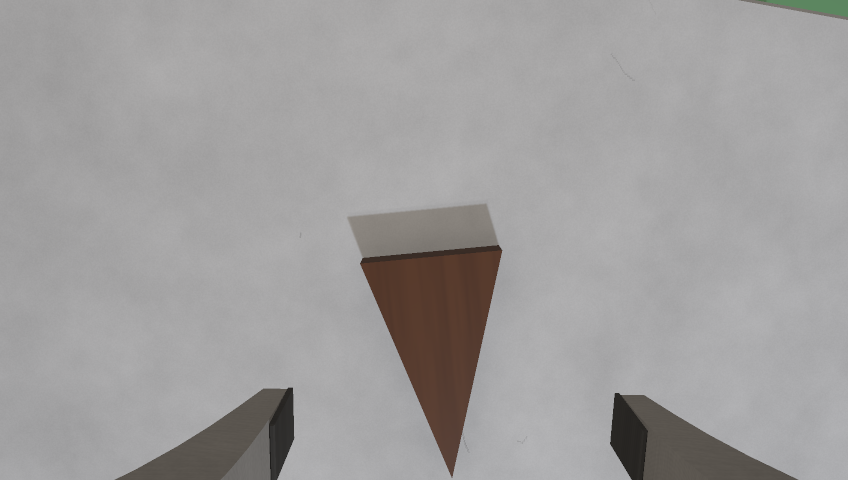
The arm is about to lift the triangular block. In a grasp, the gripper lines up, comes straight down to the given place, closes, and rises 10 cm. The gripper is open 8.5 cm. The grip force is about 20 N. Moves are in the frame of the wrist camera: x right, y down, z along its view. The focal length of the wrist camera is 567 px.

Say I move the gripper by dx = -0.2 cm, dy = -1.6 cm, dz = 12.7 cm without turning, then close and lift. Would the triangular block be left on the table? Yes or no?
Yes

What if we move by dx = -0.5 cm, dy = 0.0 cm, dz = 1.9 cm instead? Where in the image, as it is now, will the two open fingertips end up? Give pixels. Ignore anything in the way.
[290, 393] and [572, 398]

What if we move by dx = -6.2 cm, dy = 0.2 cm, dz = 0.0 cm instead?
[60, 419] and [379, 425]

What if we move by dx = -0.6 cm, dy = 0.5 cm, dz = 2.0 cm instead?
[289, 410] and [569, 415]

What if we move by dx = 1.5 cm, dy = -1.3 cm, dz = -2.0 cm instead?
[340, 382] and [705, 389]
